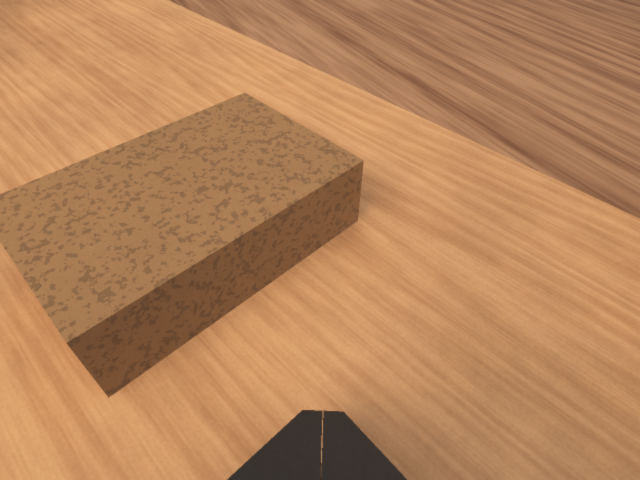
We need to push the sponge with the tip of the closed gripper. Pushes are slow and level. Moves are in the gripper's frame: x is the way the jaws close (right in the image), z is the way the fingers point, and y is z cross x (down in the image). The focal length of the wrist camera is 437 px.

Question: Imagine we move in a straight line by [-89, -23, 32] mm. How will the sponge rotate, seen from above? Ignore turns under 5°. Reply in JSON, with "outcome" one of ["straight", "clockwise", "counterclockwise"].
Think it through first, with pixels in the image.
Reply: The push goes from [321, 444] to [13, 286].
In the image, it goes mostly left.
The center of mass is at [190, 213]. Projected to the push's height, it's at [193, 225].
The push's line passes below the center of mass.
Pushing left, below the center of mass, turns it clockwise.
Answer: {"outcome": "clockwise"}
